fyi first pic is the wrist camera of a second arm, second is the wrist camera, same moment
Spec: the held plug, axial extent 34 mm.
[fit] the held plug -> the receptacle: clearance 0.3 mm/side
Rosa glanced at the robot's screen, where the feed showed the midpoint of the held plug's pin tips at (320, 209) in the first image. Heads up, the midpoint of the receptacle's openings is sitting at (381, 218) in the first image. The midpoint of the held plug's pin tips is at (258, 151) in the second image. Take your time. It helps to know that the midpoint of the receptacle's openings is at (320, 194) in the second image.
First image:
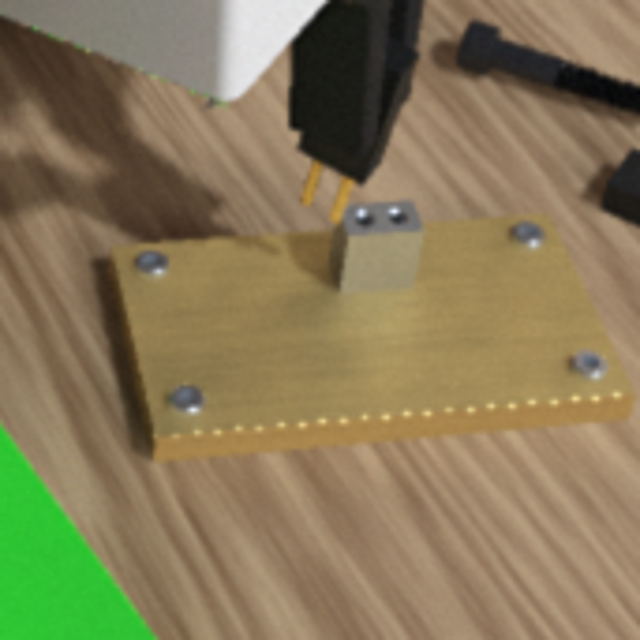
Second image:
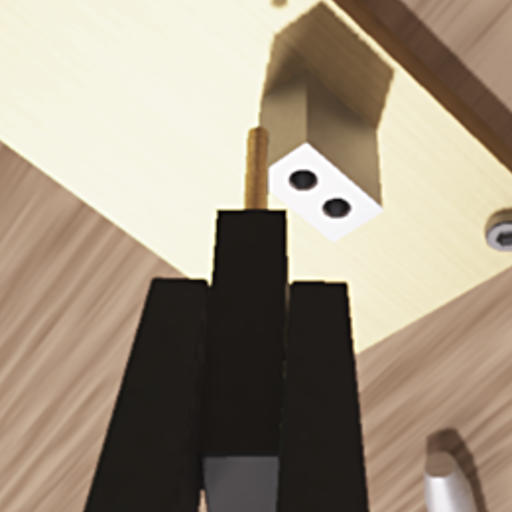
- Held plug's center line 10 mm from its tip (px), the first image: (336, 163)
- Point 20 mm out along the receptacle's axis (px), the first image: (399, 117)
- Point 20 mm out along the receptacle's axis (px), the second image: (322, 350)
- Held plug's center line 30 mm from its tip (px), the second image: (245, 440)
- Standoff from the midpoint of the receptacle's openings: 0.21 cm
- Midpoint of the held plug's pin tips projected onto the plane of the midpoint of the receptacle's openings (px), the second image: (259, 137)
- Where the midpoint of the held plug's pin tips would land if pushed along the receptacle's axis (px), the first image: (319, 220)

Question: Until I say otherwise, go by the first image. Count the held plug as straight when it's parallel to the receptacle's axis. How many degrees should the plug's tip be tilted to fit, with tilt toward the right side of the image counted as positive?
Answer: 7°

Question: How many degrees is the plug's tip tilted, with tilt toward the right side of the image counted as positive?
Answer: -7°

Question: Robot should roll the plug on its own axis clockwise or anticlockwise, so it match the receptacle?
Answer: anticlockwise

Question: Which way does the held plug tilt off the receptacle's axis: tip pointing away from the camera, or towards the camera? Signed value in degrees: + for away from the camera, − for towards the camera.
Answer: 3

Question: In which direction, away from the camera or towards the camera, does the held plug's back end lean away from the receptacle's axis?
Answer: Towards

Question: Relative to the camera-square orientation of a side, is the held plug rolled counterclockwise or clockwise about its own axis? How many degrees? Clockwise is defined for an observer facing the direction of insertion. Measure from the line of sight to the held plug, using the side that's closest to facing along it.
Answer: Can't tell exactly from this view: somewhere between 20° clockwise and 8° counterclockwise. I'd look again from closer, or from another side.

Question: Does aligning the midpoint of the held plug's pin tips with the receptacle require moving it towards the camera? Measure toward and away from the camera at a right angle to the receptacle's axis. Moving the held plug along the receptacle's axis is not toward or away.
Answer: No

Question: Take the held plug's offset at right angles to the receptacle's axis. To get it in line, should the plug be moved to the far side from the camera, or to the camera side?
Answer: To the far side from the camera, 2.9 mm.

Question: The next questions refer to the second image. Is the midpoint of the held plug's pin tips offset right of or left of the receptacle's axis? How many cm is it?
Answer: Left, 0.60 cm

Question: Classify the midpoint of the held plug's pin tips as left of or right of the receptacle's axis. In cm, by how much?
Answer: Left, 0.60 cm
